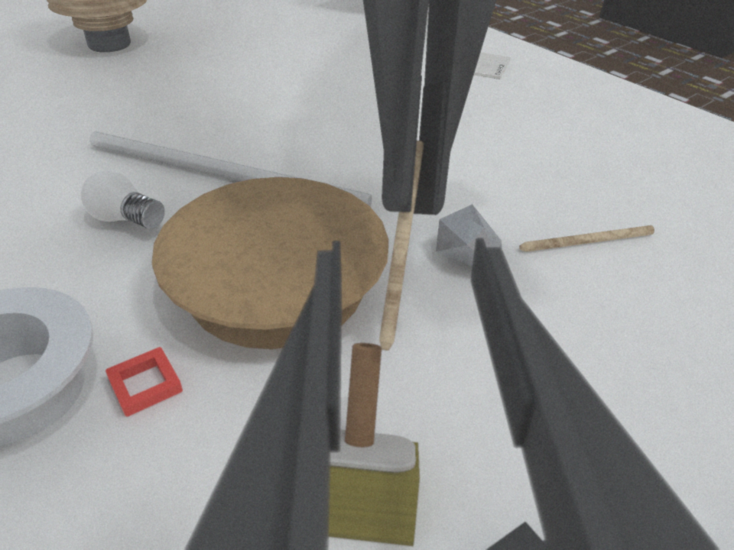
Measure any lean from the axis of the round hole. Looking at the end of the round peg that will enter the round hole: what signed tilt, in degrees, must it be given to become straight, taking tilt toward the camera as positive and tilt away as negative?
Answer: -17°
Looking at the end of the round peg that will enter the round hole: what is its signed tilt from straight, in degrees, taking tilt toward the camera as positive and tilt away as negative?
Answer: 17°
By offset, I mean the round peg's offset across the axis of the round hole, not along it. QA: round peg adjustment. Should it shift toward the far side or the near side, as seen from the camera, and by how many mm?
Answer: Far side, 6 mm
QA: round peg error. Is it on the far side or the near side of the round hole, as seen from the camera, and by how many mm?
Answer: Near side, 6 mm
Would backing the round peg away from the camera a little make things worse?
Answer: No
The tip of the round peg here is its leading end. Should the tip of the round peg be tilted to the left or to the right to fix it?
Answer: The tip should be tilted to the right.
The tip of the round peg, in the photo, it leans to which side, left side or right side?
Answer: left
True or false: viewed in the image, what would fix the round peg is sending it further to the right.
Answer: False
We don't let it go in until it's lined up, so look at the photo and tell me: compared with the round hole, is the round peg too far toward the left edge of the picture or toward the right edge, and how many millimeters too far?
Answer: Toward the right edge, 5 mm
